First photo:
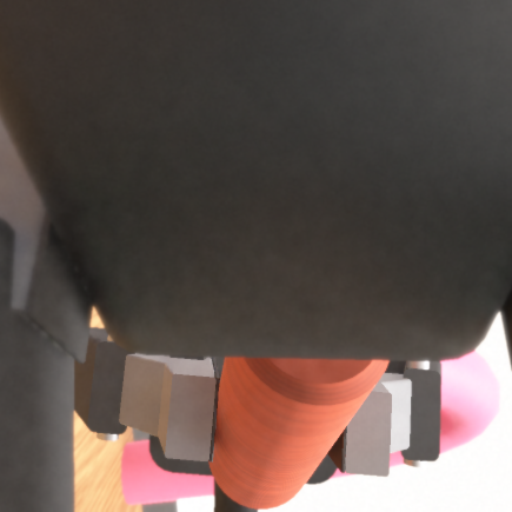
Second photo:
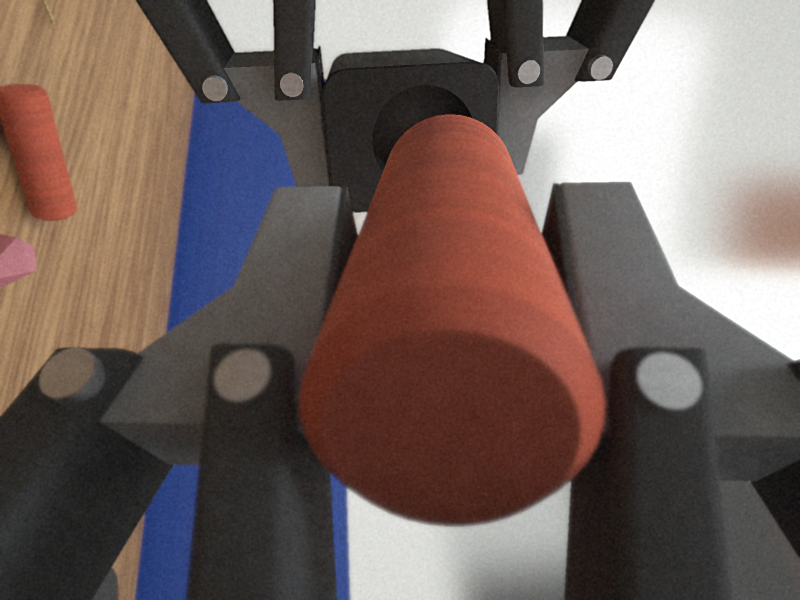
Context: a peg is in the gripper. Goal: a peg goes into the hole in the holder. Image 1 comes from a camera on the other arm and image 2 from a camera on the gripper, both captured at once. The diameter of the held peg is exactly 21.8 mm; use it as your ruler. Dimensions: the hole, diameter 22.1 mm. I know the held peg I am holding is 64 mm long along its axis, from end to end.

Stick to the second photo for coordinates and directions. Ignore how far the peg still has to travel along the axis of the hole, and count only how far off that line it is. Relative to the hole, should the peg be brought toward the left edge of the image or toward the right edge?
It should be brought toward the left edge.

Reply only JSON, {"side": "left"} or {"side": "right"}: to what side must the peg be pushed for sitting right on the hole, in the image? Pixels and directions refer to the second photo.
{"side": "left"}

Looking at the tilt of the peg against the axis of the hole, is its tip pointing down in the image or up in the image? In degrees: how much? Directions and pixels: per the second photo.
1 deg up

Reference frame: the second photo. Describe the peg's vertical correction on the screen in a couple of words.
Move it up

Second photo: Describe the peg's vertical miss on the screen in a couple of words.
Too far down

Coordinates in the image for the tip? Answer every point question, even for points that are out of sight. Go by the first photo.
(315, 318)

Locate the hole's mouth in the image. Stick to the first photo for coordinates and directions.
(310, 223)

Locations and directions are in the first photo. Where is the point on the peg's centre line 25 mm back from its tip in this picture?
(287, 386)

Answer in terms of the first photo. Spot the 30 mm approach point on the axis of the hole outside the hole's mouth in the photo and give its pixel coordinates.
(306, 346)

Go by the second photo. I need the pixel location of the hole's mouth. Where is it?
(424, 140)

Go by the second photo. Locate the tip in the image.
(448, 177)

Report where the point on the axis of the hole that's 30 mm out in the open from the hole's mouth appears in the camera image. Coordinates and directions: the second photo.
(447, 178)

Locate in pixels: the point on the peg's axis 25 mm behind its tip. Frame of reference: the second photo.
(448, 230)

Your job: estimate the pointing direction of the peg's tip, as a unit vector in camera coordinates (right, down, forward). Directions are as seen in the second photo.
[0.08, -0.48, 0.87]

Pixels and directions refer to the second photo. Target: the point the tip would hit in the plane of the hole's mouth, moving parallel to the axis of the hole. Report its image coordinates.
(429, 147)

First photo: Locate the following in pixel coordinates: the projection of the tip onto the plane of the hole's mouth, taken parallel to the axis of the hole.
(321, 211)

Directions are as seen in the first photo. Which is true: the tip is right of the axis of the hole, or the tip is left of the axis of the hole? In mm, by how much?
1.0 mm right
